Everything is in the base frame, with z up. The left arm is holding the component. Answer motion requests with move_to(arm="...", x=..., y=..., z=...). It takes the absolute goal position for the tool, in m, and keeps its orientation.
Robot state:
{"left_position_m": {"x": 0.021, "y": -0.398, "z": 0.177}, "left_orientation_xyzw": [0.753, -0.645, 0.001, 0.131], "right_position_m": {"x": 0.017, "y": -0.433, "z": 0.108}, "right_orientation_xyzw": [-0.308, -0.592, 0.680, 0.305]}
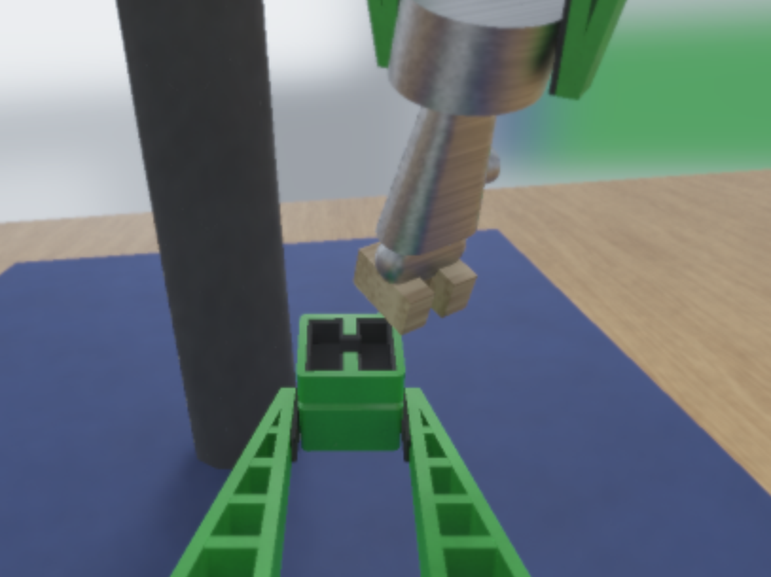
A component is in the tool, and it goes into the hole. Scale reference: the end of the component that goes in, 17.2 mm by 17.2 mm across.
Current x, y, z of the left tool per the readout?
{"x": 0.021, "y": -0.398, "z": 0.177}
